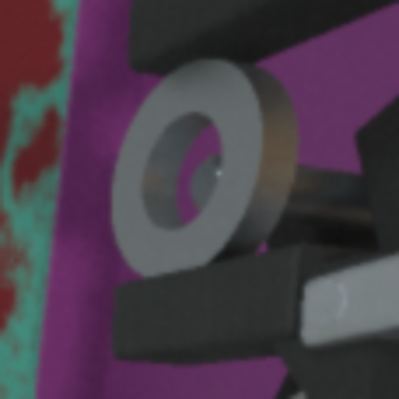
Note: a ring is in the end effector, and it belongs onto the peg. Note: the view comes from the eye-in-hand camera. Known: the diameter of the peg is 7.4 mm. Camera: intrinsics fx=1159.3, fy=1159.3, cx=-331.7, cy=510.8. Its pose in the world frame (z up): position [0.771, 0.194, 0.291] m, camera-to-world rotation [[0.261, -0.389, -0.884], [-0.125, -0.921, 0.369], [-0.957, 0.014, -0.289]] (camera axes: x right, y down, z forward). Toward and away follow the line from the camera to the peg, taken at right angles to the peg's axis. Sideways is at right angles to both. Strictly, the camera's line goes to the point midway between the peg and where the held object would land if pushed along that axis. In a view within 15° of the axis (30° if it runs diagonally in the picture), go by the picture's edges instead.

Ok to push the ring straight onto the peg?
Yes. It's lined up and straight, so slide it straight on.
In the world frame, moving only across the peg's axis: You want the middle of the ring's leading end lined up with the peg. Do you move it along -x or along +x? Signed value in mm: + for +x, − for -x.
-2
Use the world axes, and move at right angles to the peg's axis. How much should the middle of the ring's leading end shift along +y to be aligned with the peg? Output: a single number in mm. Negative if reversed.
1
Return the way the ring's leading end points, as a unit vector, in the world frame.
[-0.01, -0.05, -1.00]
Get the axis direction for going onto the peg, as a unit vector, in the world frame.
[0.00, -0.05, -1.00]
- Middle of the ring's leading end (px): (215, 177)
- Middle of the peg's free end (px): (204, 181)
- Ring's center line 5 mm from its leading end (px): (182, 172)
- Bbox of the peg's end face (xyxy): [190, 160, 219, 202]
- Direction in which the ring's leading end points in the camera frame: [0.96, 0.03, 0.28]
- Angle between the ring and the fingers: 90°
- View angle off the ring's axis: 51°
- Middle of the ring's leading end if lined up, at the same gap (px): (203, 181)
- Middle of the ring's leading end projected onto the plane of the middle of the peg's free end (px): (217, 177)
